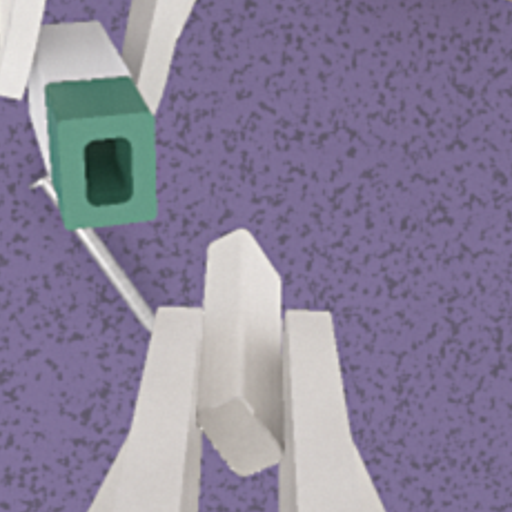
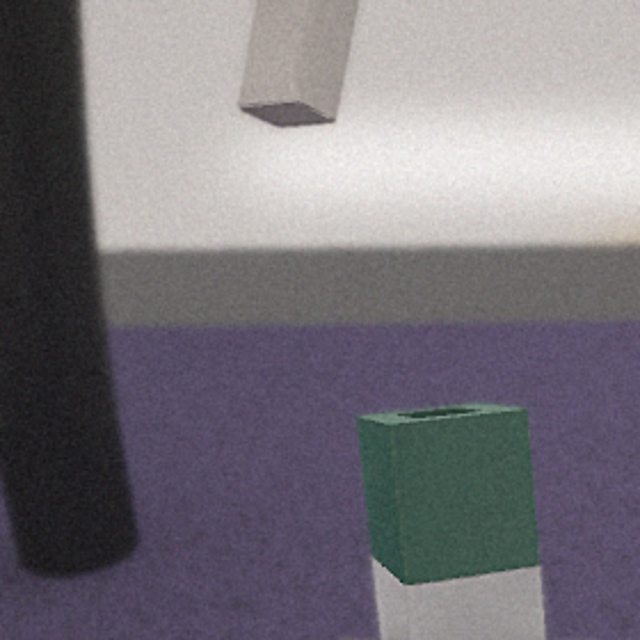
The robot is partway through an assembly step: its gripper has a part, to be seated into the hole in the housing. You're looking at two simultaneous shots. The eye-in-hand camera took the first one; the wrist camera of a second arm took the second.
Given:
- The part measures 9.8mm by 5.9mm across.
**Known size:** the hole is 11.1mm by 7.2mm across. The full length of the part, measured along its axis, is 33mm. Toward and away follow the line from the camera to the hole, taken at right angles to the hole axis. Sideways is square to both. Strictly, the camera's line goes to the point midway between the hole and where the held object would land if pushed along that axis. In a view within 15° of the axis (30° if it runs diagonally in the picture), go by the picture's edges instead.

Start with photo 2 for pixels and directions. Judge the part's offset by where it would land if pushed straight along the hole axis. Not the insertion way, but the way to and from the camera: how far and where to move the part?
1.9 mm farther from the camera
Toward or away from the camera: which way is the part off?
Toward the camera
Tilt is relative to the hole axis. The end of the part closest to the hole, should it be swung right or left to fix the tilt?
It should be swung right.
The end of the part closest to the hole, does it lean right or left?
It leans left.
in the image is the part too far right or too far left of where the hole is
too far left
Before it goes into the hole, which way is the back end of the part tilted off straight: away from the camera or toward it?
The back end is tilted 5° away from the camera.
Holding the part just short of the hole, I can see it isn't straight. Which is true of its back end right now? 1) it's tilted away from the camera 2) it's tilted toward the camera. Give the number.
1
